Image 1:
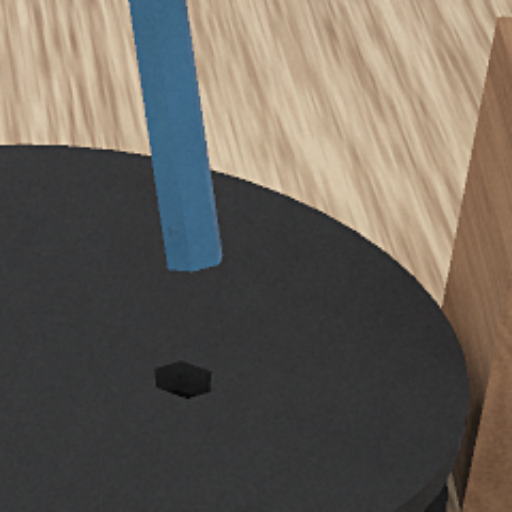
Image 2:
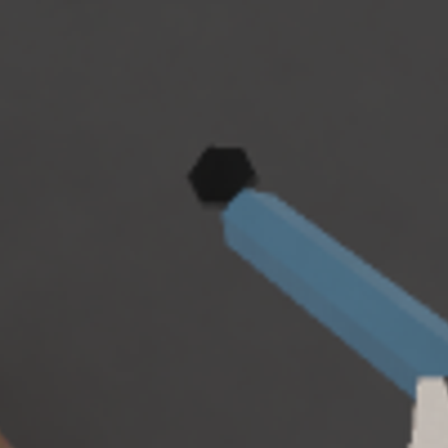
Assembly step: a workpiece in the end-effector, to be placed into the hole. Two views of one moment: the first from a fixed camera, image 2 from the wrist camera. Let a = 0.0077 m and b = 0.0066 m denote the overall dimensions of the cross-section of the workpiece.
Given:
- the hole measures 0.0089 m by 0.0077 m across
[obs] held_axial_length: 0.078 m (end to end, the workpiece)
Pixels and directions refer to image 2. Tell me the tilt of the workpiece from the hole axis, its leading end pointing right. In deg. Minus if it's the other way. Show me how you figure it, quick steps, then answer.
Leading end at [250, 219]
30 mm back along its center line: [384, 324]
If it were straight, that would be at [290, 287]
The difference has a component of 98.1 px right
At about 10.12 px/mm, that's 98.1 / 10.12 = 9.7 mm
Its back end leans asin(9.7 / 30) = 19° that way, so its leading end points left
So: -19

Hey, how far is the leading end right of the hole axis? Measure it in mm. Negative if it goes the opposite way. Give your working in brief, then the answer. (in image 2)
Leading end at [250, 219], hole at [223, 178]
Gap along the axis ≈ 17.0 mm
Pushed straight in, it lands at [232, 188]
Its miss has a component of 9.0 px right
Scale that way ≈ 8.14 px/mm
Offset = 9.0 / 8.14 = 1.1 mm
So: 1.1

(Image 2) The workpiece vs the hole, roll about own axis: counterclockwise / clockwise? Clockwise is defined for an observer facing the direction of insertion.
clockwise

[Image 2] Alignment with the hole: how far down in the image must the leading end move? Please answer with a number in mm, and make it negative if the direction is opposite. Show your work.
Leading end at [250, 219], hole at [223, 178]
Gap along the axis ≈ 17.0 mm
Pushed straight in, it lands at [232, 188]
Its miss has a component of 10.4 px down in the image
Scale that way ≈ 8.03 px/mm
Offset = 10.4 / 8.03 = 1.3 mm
So: -1.3

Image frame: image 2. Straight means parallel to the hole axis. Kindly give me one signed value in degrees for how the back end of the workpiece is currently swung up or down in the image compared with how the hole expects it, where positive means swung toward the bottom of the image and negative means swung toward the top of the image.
+8°
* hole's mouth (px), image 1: [184, 379]
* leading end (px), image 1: [195, 262]
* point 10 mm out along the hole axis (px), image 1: [193, 315]
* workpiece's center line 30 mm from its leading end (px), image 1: [162, 35]
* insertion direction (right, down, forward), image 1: [-0.12, 0.86, 0.49]
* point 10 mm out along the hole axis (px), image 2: [233, 195]
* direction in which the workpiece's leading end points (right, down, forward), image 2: [-0.32, -0.22, 0.92]
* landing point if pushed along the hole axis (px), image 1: [180, 372]

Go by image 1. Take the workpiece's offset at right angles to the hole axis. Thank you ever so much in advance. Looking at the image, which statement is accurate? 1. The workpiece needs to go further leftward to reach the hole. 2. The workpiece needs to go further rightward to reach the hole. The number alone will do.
2

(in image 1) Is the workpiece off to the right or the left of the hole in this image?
The left

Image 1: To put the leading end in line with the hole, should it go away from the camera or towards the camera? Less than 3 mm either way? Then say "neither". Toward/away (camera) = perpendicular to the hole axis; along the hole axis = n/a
neither

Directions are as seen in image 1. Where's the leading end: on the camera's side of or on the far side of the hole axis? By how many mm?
far side, 1.6 mm
